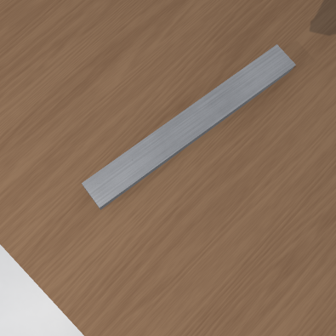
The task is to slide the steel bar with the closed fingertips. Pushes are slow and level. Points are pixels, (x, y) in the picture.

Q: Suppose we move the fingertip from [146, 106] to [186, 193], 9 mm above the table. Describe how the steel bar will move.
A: It slides, and turns counterclockwise by about 30° (seen from above).
